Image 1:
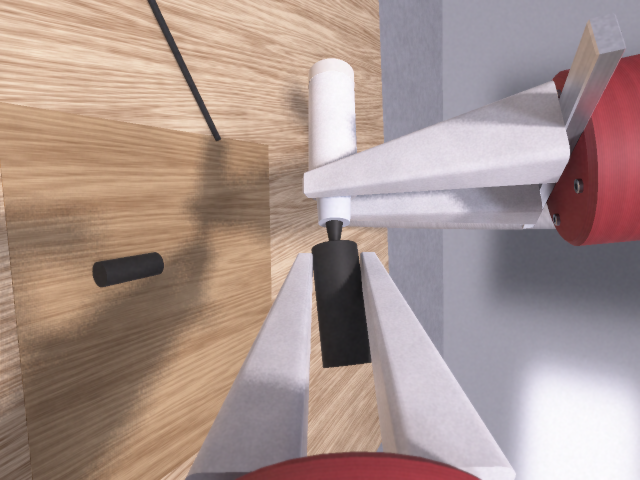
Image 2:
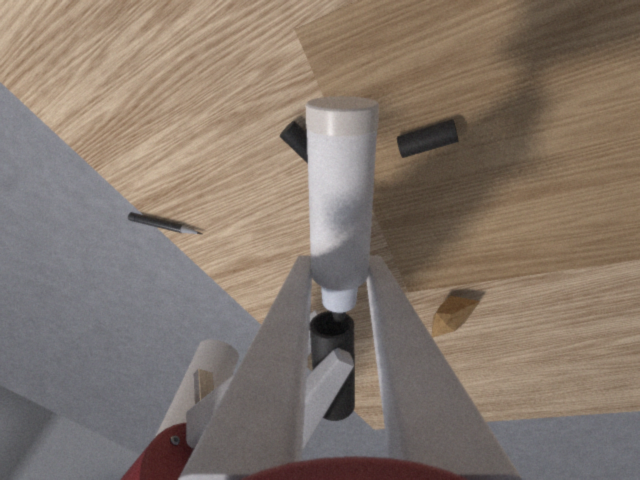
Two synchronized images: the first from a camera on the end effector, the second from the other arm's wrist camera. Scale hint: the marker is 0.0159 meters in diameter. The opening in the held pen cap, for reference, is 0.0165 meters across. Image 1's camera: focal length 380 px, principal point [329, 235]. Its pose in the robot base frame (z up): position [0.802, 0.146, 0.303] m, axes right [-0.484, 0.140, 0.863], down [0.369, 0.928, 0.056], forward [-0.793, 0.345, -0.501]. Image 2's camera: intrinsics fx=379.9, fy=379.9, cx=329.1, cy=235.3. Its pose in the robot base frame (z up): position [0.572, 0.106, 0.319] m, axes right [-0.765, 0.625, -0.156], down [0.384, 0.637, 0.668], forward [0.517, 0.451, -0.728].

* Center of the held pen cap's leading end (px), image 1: [334, 246]
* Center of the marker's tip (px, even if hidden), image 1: [334, 243]
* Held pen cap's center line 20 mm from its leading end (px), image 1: [339, 292]
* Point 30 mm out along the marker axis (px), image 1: [336, 311]
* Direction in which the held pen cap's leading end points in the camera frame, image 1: [-0.11, -0.95, 0.31]
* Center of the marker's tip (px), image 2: [338, 318]
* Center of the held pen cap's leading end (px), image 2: [331, 323]
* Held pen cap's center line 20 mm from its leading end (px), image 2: [333, 358]
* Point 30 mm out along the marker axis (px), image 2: [338, 366]
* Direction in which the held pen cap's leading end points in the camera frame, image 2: [-0.03, -0.91, -0.41]
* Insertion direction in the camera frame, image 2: [0.00, -0.87, -0.49]
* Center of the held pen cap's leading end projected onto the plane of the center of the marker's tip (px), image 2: [331, 319]
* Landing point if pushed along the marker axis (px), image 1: [334, 240]
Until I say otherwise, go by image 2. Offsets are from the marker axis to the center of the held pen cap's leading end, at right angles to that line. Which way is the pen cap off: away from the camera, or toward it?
toward
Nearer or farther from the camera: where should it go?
farther
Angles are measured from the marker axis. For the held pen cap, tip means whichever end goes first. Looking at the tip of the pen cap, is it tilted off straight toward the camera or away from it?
Away
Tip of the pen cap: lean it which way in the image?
Right
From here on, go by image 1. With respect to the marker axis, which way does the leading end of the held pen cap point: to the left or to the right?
Left
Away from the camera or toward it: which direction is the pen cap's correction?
Away from the camera.
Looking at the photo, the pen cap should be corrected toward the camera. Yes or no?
No
